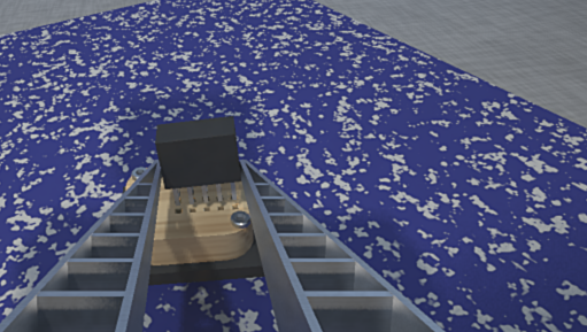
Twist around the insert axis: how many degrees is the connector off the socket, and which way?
3°, clockwise
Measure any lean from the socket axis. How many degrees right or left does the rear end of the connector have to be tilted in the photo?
5° right.
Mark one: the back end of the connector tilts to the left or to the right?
left
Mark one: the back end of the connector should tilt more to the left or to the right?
right
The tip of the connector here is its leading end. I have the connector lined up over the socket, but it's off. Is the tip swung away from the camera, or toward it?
Toward the camera.
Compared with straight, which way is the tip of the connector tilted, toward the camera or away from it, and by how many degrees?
Toward the camera, 2°
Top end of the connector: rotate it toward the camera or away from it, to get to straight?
Toward
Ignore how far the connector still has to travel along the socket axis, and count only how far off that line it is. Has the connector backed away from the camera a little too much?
Yes
